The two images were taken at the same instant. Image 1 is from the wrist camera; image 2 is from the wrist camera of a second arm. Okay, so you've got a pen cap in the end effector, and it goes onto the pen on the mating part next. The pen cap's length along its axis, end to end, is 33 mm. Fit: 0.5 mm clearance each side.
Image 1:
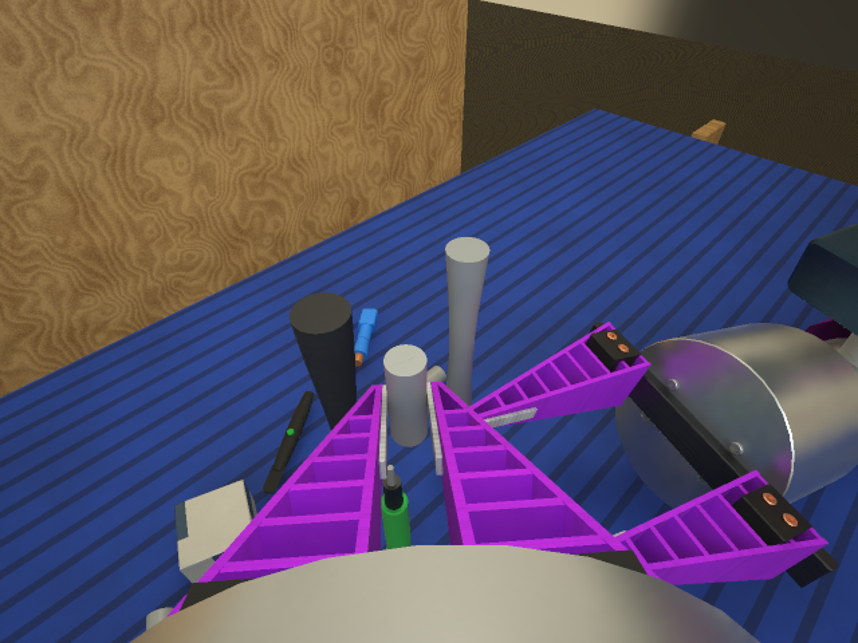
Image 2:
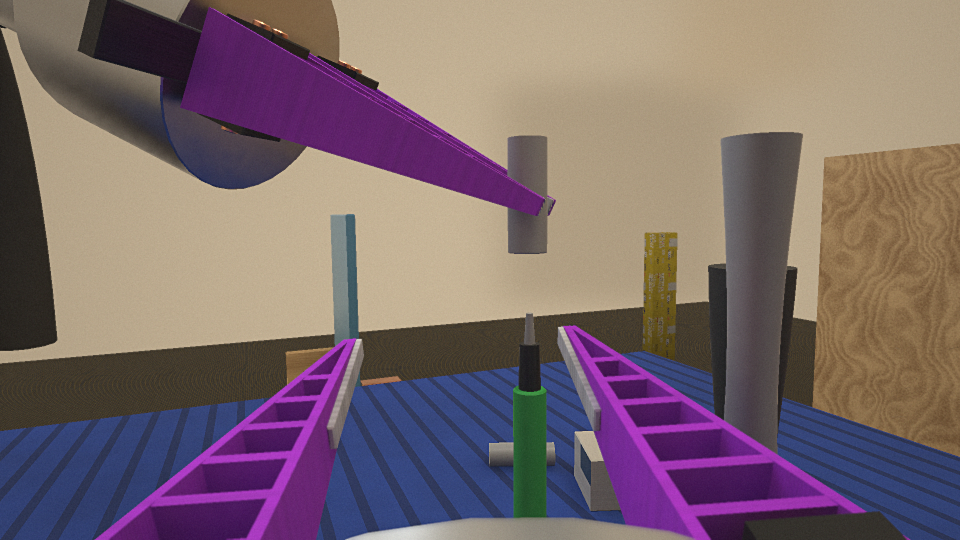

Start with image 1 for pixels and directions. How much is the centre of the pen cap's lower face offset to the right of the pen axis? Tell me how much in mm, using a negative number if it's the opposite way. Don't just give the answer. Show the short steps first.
Lower end at (409, 431), pen at (390, 467)
Gap along the axis ≈ 19.4 mm
Pushed straight on, it lands at (410, 463)
Its miss has a component of 20.9 px to the right
Scale that way ≈ 2.93 px/mm
Offset = 20.9 / 2.93 = 7.1 mm
Answer: +7.1

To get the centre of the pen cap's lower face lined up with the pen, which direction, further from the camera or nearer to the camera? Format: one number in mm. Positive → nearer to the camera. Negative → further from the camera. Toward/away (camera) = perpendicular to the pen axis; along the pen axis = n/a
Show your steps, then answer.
Image 1: lower end at (409, 431), pen at (390, 467)
Image 2: lower end at (527, 252), pen at (529, 313)
Let g be the gap along the axis, d the offset away from image 1's camera, and s the offset to the right in image 1
s ≈ 7.1 mm
In image 1 it looks 10.2 mm out along the axis: 0.51 g + 0.86 d - 0.03 s = 10.2
In image 2 it looks 17.9 mm out along the axis: 0.98 g - 0.03 d - 0.17 s = 17.9
Solving: g = 19.5 mm, d = 0.5 mm
Answer: +0.5
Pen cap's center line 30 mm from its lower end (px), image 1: (405, 368)
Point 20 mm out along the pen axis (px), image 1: (386, 434)
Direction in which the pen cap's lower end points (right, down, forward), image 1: [0.01, 0.72, 0.69]
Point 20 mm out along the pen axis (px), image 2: (529, 249)
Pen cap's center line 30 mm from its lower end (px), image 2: (527, 150)
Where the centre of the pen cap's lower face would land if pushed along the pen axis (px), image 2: (527, 317)
